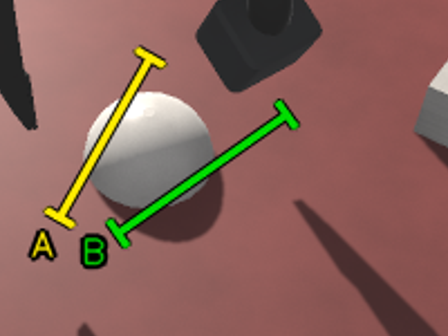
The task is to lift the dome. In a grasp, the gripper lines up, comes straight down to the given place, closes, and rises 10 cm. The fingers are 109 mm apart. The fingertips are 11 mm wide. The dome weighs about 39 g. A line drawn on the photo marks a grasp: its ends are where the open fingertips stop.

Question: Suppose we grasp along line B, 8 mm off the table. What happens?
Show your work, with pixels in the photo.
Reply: Open fingertips: (118, 233) and (286, 114)
Way in: clear.
The fingers overlap it by 12 mm from their tips.
They only catch its edge, so the first finger pushes it aside.
Answer: A finger catches its edge, and pushes it aside.
